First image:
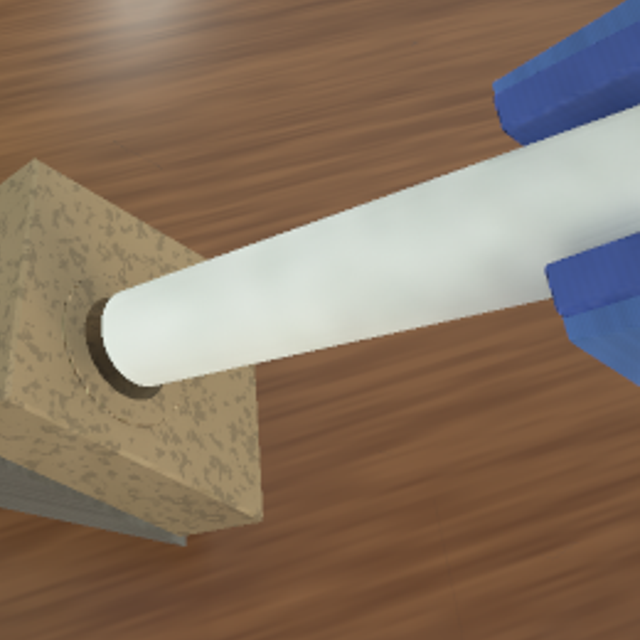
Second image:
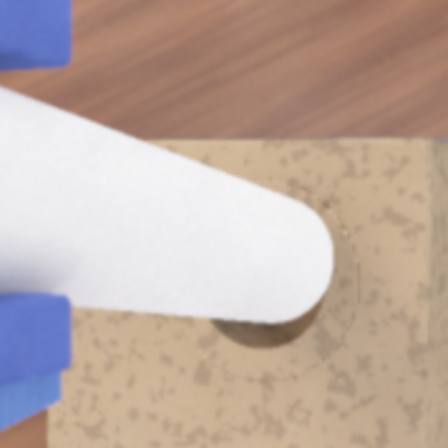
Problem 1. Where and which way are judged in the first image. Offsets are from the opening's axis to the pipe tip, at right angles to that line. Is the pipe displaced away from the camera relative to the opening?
No
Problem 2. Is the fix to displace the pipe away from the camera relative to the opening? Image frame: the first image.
Yes
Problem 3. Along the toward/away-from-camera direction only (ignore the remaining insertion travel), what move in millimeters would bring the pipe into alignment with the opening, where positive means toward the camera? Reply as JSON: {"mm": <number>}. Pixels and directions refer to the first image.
{"mm": -8}
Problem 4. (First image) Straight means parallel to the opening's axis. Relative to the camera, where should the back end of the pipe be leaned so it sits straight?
Away from the camera
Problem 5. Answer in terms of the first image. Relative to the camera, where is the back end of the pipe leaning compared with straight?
Toward the camera
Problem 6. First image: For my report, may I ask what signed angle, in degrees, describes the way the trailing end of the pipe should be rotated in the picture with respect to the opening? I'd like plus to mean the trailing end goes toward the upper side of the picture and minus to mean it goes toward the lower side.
+6°
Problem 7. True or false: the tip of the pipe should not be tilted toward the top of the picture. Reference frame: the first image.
True
